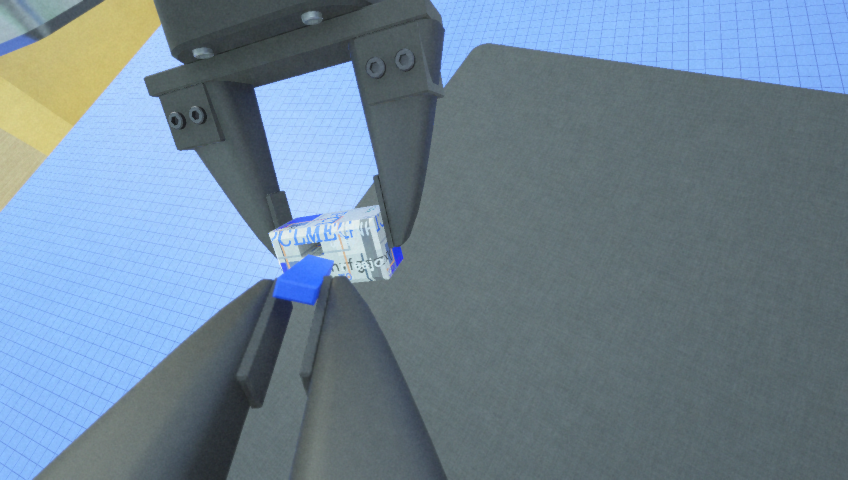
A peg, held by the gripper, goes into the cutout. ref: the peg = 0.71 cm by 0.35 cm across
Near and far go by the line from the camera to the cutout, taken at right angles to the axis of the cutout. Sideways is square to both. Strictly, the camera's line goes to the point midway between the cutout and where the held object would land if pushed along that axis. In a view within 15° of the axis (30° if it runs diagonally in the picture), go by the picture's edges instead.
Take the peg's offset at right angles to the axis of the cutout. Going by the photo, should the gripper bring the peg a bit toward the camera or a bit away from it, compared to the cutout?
A bit away from the camera, 7.7 mm.

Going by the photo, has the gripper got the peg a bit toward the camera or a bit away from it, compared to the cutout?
A bit toward the camera, 7.7 mm.

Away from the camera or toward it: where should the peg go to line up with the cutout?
Away from it

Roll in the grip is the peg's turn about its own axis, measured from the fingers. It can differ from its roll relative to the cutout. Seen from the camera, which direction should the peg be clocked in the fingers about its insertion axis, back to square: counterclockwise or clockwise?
counterclockwise

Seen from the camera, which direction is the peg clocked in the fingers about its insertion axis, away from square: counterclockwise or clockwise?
clockwise

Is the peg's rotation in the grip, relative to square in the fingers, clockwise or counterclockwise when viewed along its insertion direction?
Clockwise

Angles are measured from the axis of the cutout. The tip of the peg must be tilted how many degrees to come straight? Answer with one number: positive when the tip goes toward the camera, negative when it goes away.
+28°

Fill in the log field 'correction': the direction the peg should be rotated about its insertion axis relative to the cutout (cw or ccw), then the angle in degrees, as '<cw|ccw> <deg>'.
ccw 27

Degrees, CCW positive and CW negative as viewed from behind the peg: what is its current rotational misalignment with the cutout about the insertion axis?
-27°

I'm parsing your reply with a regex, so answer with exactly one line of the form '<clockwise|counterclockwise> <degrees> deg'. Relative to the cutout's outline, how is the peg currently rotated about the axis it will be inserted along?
clockwise 27 deg
